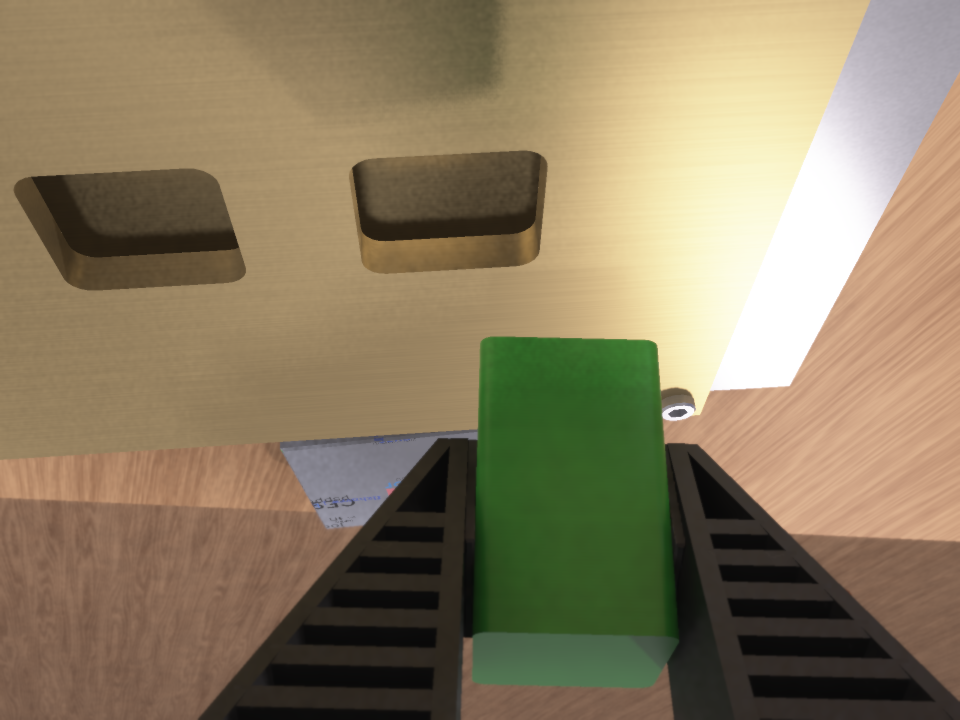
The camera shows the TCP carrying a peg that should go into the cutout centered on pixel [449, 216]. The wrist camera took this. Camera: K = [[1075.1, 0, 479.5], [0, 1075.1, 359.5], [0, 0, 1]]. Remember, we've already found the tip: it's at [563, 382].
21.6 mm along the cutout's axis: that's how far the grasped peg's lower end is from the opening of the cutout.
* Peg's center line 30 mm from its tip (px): [567, 603]
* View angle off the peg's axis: 61 deg
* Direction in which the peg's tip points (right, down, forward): [0.02, -0.86, 0.51]
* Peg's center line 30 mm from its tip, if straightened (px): [592, 604]
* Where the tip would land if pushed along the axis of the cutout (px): [546, 249]
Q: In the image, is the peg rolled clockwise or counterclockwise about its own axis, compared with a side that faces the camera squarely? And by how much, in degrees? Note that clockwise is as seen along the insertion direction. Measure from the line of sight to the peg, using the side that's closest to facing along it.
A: Clockwise, 5 deg
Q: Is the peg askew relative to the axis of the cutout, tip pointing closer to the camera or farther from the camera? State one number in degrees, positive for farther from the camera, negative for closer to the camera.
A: 1
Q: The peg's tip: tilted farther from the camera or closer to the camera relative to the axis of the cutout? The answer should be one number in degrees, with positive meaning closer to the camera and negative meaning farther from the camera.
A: -1
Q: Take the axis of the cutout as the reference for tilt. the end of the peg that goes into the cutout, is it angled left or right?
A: right
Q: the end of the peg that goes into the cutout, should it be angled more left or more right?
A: left
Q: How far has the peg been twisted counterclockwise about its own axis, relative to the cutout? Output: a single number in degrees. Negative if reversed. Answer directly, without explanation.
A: 0
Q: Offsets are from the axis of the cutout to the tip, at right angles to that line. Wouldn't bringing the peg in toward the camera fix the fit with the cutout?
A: Yes
